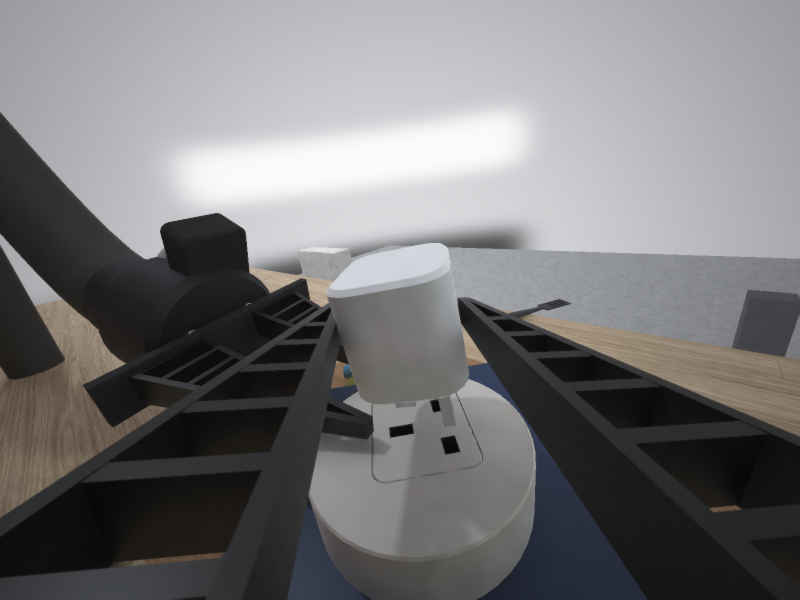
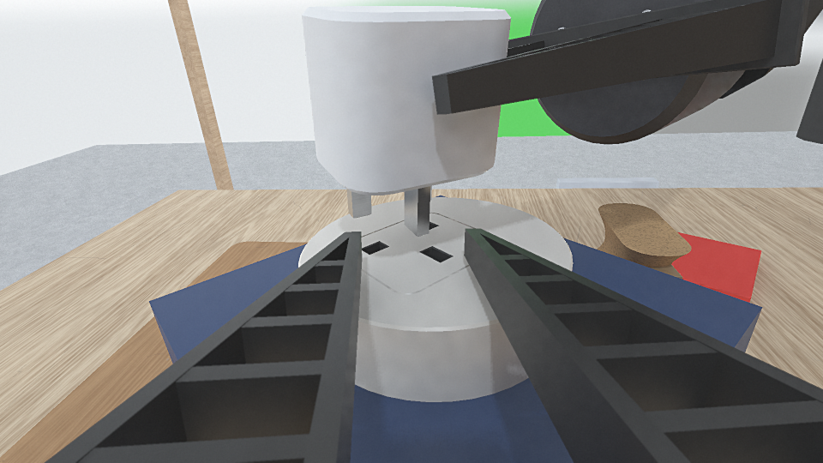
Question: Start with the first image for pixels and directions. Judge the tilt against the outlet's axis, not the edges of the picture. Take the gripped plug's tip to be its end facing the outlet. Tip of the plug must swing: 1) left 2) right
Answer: 1
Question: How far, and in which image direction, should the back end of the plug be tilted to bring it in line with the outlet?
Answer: 5° to the right
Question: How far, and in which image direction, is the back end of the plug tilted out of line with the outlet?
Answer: 5° to the left
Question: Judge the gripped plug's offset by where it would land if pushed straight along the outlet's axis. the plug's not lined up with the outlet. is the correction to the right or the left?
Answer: to the left
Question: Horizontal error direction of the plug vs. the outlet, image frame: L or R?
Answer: R
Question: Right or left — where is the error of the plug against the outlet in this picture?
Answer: Right
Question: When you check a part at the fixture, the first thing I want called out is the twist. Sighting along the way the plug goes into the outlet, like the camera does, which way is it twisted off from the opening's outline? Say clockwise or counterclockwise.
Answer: clockwise
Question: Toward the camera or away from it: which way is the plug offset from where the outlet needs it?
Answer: Away
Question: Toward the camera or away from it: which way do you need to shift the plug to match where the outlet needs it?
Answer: Toward
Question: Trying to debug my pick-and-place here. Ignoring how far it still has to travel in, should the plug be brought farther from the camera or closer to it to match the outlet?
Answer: Closer
